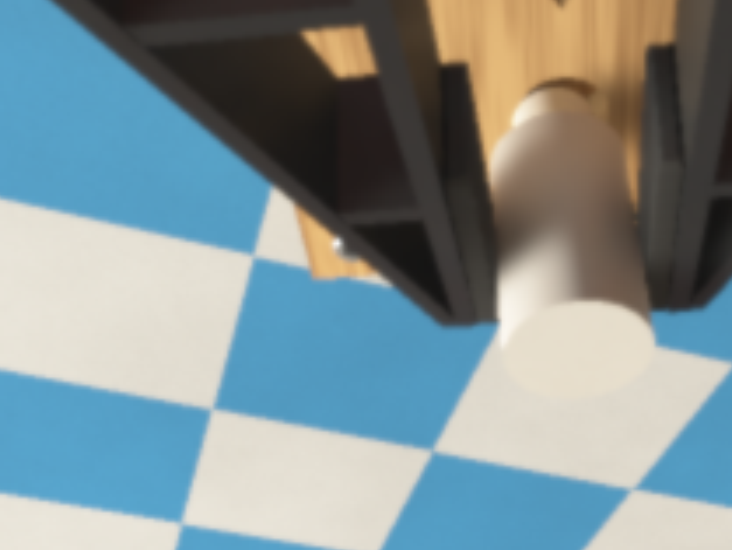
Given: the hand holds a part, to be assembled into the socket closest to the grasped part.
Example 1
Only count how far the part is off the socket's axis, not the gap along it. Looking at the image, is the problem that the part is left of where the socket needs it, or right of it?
It's left of it.

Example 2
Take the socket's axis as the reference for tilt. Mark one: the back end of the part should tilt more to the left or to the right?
left

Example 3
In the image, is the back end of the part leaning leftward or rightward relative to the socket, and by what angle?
Rightward, 2°

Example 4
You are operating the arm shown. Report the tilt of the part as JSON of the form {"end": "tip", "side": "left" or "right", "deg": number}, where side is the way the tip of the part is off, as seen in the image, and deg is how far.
{"end": "tip", "side": "left", "deg": 2}

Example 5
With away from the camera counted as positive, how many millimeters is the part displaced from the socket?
-1 mm
